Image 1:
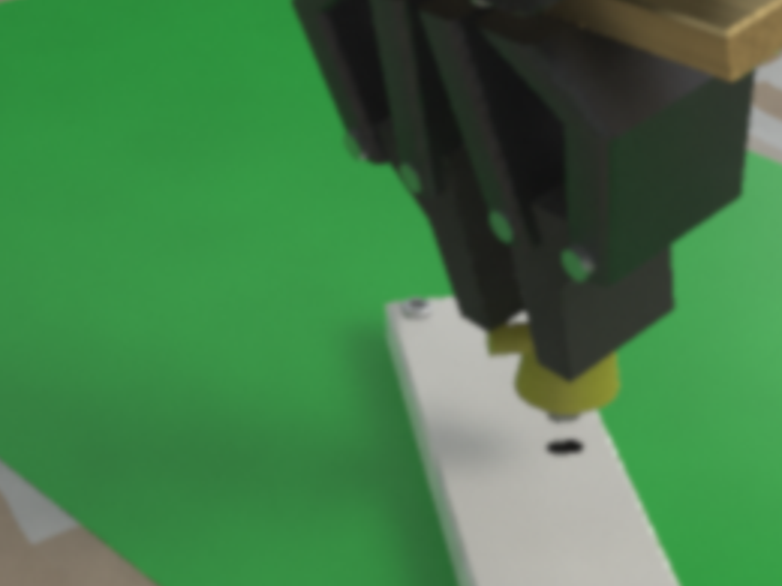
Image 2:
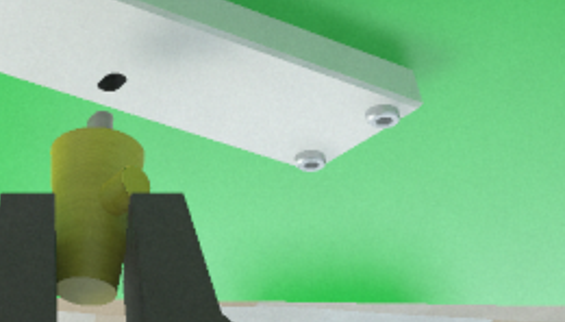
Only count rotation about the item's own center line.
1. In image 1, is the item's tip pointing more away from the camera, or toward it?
Away
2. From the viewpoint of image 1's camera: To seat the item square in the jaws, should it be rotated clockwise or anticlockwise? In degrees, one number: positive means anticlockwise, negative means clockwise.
27
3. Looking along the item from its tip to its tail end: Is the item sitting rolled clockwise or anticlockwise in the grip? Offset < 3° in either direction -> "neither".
Anticlockwise
